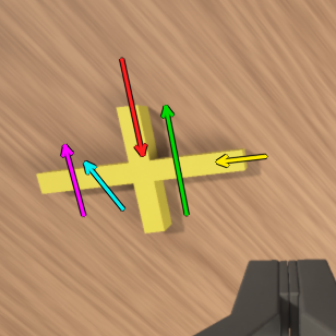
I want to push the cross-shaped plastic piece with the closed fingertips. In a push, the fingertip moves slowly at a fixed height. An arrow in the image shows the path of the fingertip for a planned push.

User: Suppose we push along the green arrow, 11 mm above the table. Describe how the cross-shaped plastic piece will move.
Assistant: It slides, and turns counterclockwise by about 40° (seen from above).
